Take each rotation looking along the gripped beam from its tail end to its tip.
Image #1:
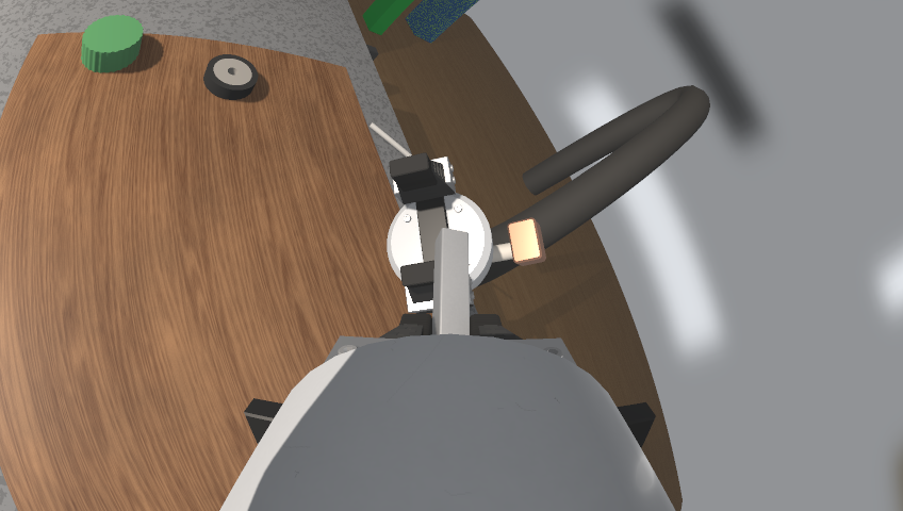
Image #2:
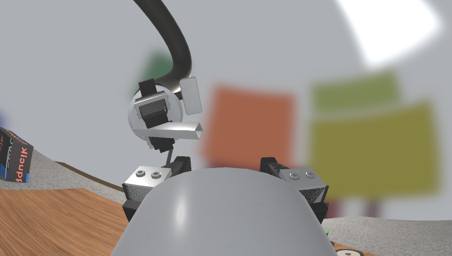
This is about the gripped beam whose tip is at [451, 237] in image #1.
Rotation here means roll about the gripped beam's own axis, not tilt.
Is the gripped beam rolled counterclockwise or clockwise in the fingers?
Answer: Clockwise
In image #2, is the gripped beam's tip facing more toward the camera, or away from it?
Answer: Toward
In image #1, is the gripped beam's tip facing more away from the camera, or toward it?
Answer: Away
